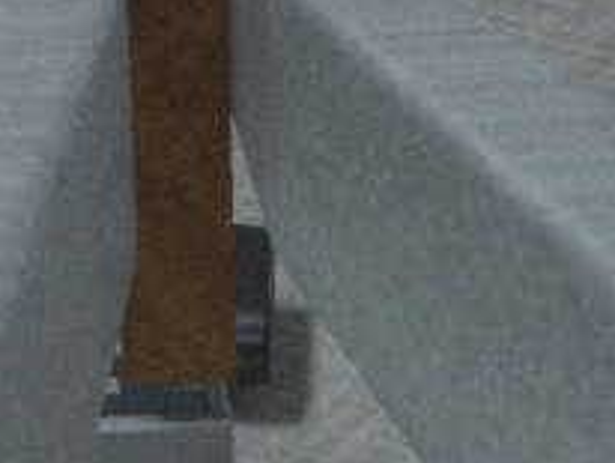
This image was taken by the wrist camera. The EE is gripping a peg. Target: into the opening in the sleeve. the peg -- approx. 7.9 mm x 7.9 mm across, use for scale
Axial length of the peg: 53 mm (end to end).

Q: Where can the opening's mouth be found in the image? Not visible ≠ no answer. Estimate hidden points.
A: [143, 381]
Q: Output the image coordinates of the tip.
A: [174, 355]
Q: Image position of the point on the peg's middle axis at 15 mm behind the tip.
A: [168, 165]
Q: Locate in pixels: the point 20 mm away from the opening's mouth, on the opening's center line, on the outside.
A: [133, 127]
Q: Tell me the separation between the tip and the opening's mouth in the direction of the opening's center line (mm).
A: 2.0
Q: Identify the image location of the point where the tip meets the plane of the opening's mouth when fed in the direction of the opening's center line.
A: [175, 379]
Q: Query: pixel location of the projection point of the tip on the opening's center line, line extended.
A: [142, 357]
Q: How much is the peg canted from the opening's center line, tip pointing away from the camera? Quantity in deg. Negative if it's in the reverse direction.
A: 0
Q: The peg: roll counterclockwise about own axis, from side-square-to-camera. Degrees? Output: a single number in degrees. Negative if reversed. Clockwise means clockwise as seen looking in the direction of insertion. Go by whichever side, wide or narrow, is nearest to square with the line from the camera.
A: 5
